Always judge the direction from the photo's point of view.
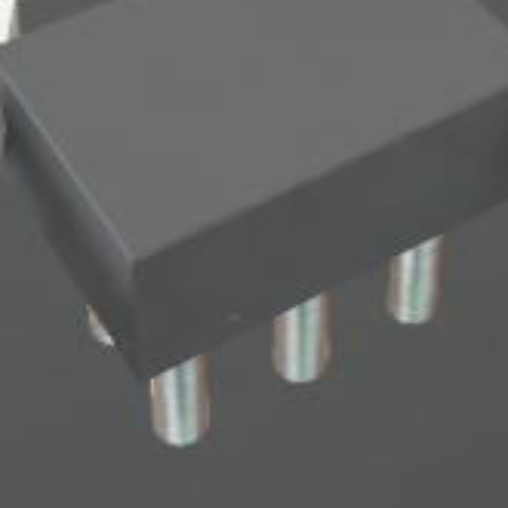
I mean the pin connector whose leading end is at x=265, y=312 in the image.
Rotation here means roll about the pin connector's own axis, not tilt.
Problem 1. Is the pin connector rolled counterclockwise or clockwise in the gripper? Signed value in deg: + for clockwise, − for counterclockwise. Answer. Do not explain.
-31

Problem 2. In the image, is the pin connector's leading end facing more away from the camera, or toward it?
away
